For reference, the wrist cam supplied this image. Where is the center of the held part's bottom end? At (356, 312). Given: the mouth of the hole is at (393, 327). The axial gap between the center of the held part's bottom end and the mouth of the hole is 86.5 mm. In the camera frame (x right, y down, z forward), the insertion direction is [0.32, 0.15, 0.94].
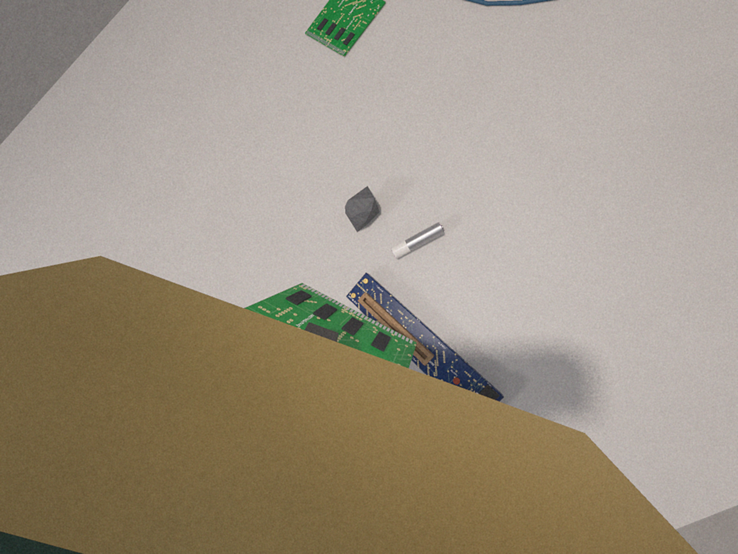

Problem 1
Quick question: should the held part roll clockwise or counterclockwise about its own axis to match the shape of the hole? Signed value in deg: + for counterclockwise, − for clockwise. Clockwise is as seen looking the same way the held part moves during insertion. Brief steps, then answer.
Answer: Across its leading end, its midline runs from (303, 284) to (413, 342)
Matched to the hole, that would run from (309, 273) to (406, 353)
So it's rolled about 13° counterclockwise
Answer: -13
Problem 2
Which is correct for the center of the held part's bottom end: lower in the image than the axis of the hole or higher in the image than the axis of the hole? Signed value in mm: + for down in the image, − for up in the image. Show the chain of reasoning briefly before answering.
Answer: Leading end at (356, 312), hole at (393, 327)
Gap along the axis ≈ 86.5 mm
Pushed straight in, it lands at (396, 316)
Its miss has a component of 11.0 px up in the image
Scale that way ≈ 1.31 px/mm
Offset = 11.0 / 1.31 = 8.4 mm
Answer: -8.4
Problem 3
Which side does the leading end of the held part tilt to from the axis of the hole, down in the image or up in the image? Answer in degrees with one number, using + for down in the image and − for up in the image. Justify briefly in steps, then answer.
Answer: Leading end at (356, 312)
20 mm back along its center line: (341, 327)
If it were straight, that would be at (340, 311)
The difference has a component of 16.0 px down in the image
At about 2.34 px/mm, that's 16.0 / 2.34 = 6.8 mm
Its back end leans asin(6.8 / 20) = 20° that way, so its leading end points up in the image
Answer: -20
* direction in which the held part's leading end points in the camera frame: [0.28, -0.20, 0.94]
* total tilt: 20 deg
